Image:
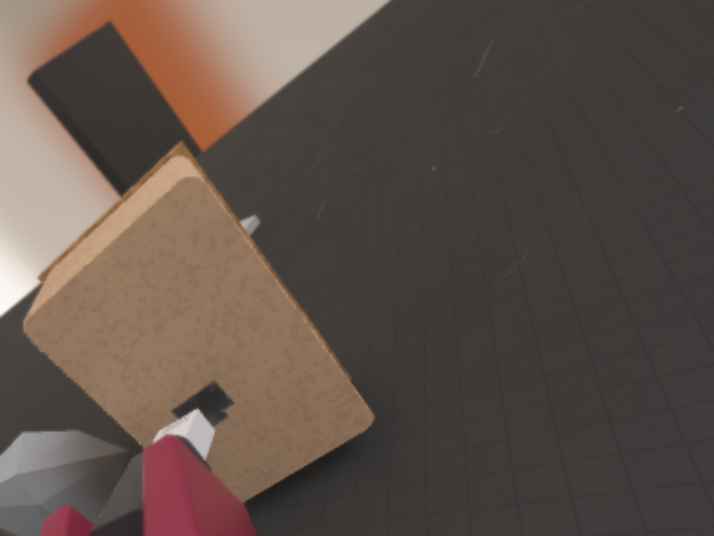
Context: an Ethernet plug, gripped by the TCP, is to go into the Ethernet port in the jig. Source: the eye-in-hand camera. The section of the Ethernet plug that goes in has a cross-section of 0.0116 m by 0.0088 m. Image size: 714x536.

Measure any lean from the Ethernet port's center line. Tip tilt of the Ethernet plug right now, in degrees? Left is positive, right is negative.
-16°
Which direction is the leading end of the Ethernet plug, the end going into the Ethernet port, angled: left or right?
right
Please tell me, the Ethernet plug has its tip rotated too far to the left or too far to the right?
Too far to the right.
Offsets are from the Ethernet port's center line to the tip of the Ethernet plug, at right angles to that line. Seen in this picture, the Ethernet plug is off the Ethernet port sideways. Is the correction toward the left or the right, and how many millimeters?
Toward the right, 5 mm
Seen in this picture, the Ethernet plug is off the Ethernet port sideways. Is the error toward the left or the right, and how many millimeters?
Toward the left, 5 mm
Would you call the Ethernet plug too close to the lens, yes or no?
Yes
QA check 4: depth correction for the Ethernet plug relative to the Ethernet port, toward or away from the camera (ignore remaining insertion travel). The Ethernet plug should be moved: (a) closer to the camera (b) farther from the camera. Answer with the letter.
b
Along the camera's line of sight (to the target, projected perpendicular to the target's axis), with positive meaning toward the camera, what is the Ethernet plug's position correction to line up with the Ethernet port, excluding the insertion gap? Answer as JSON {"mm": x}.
{"mm": -1}
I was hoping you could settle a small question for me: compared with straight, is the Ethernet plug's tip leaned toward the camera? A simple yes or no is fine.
No
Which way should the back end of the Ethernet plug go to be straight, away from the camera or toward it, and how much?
Away from the camera, 6 degrees.
